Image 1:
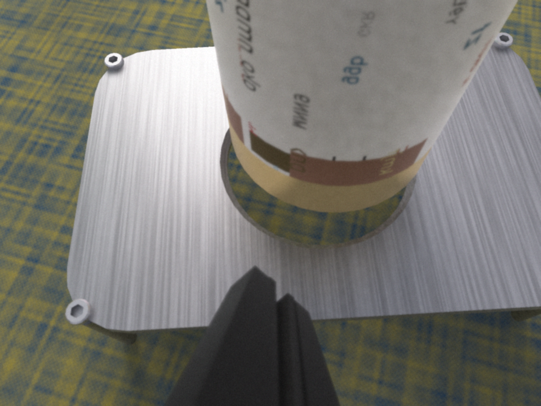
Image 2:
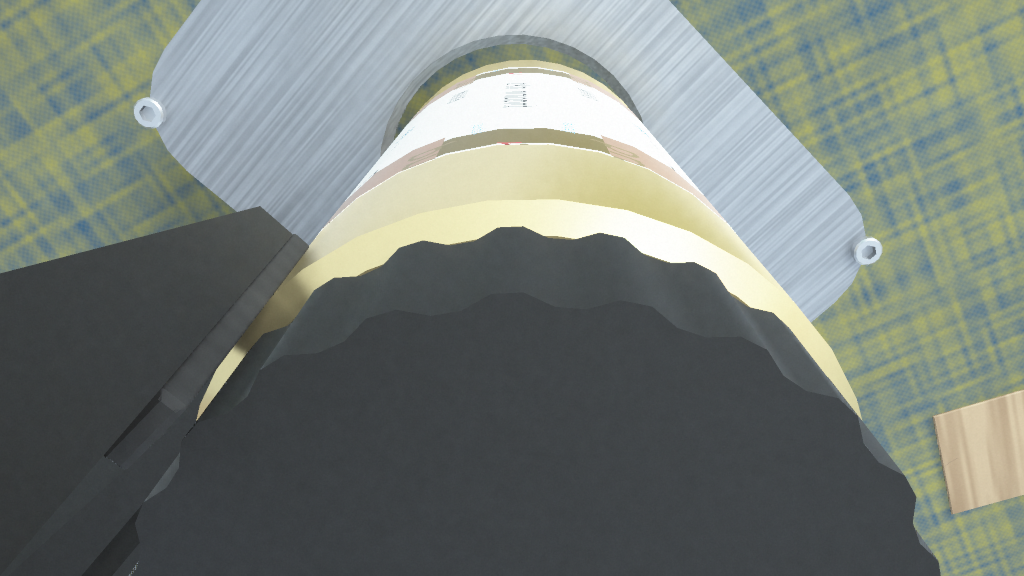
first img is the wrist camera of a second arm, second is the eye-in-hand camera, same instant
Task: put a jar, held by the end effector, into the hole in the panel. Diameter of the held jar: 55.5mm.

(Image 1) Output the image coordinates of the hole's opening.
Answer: [317, 156]

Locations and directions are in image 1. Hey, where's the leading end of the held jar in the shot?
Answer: [327, 127]

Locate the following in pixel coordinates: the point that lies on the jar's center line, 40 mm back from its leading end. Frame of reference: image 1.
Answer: [348, 9]

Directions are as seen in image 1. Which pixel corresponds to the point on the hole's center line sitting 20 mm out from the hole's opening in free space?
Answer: [323, 117]

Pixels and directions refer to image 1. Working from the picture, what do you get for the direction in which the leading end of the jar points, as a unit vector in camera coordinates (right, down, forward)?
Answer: [0.02, 0.43, 0.90]

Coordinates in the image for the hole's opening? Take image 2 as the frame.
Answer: [515, 177]

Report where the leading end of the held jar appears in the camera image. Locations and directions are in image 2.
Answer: [524, 195]

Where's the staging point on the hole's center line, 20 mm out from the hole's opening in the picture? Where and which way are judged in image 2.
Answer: [515, 200]

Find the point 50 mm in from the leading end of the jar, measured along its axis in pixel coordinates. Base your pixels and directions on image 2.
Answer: [525, 280]

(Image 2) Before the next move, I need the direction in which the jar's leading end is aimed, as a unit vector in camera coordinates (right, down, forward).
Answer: [0.01, -0.37, 0.93]

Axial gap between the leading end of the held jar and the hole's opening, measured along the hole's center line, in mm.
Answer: 14.2 mm

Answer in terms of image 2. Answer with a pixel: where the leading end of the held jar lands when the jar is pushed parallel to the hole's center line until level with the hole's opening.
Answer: [523, 180]

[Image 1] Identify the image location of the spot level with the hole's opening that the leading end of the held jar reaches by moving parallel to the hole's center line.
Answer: [323, 154]

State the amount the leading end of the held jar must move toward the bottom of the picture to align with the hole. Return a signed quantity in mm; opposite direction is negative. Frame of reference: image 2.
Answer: -0.7

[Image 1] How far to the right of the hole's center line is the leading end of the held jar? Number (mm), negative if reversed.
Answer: 1.6

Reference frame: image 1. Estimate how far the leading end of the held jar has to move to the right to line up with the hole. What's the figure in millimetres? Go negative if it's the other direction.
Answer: -1.6
